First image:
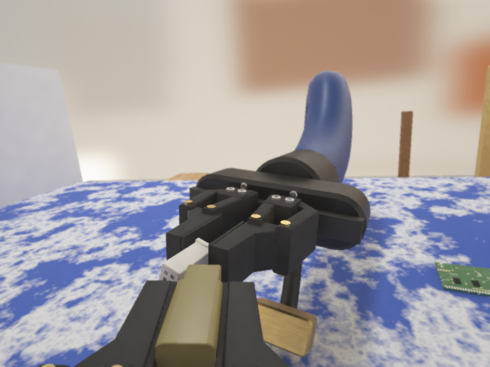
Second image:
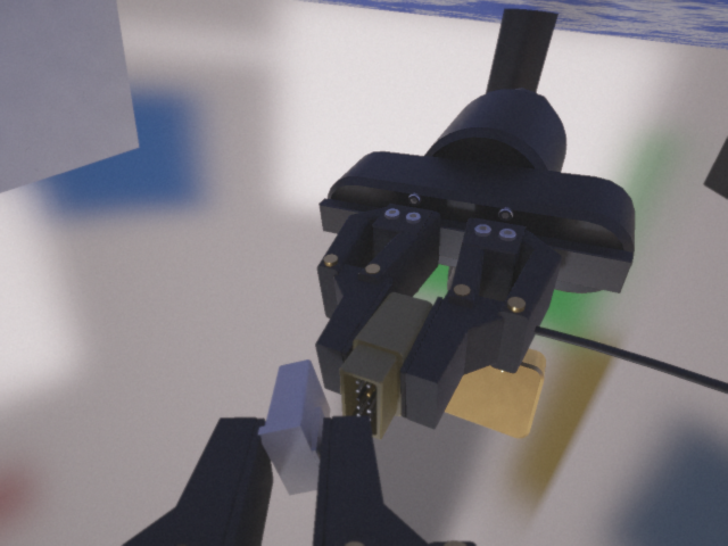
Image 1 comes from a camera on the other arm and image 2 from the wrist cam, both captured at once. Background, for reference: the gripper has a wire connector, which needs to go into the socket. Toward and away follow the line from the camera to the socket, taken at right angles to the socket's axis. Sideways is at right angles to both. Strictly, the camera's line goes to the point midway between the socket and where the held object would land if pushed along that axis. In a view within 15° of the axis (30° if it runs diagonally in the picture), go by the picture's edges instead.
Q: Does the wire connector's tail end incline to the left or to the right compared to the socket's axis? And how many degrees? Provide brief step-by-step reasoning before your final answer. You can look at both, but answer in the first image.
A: Leading end at (166, 287)
20 mm back along its center line: (198, 263)
If it were straight, that would be at (178, 257)
The difference has a component of 21.5 px to the right
At about 2.34 px/mm, that's 21.5 / 2.34 = 9.2 mm
Its tail end leans asin(9.2 / 20) = 27° that way, so its leading end points to the left
=> right, 27°
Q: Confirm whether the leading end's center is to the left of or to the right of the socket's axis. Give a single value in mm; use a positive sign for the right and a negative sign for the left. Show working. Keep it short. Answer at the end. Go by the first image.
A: Leading end at (166, 287), socket at (205, 289)
Gap along the axis ≈ 2.3 mm
Pushed straight in, it lands at (164, 292)
Its miss has a component of 38.0 px to the left
Scale that way ≈ 2.79 px/mm
Offset = 38.0 / 2.79 = 13.6 mm
=> -13.6
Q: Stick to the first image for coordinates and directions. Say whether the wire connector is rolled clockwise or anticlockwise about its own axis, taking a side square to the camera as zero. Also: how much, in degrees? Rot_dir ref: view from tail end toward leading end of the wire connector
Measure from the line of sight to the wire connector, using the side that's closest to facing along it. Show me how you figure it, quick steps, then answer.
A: Across its leading end, its midline runs from (157, 282) to (175, 293)
Square to the camera, that would run from (160, 278) to (173, 297)
So it's rolled about 31° clockwise
=> clockwise, 31°
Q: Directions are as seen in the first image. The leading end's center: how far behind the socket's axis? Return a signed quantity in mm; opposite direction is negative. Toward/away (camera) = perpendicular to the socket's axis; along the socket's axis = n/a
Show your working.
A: The first image: leading end at (166, 287), socket at (205, 289)
The second image: leading end at (305, 388), socket at (360, 405)
Let g be the gap along the axis, d the offset away from the first image's camera, and s the offset to the right in the first image
s ≈ -13.6 mm
In the first image it looks -1.9 mm out along the axis: 0.64 g - 0.77 d - 0.07 s = -1.9
In the second image it looks -14.2 mm across the axis (right is positive): -0.63 d + 0.78 s = -14.2
Solving: g = 2.4 mm, d = 5.7 mm
=> 5.7
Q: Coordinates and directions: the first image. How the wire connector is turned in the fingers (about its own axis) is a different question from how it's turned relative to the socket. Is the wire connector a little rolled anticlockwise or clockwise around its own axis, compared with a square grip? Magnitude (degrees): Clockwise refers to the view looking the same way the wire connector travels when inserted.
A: anticlockwise, 15°
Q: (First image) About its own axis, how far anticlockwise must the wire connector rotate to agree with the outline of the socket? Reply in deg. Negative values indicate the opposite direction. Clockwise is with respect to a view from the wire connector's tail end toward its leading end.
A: -15
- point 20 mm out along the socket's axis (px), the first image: (211, 257)
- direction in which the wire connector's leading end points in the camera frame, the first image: [-0.46, 0.21, -0.86]
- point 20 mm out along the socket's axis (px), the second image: (319, 471)
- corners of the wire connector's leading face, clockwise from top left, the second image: (277, 365), (310, 358), (331, 410), (300, 416)
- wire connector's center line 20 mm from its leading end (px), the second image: (295, 452)
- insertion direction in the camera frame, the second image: [0.44, -0.47, 0.76]
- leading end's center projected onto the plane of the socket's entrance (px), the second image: (310, 382)
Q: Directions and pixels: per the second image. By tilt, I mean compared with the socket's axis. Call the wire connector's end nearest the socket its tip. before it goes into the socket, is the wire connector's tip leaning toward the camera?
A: no
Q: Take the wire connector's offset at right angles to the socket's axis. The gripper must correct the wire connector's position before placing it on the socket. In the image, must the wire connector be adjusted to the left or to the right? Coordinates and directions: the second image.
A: To the right
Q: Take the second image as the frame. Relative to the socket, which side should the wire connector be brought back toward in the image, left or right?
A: Right
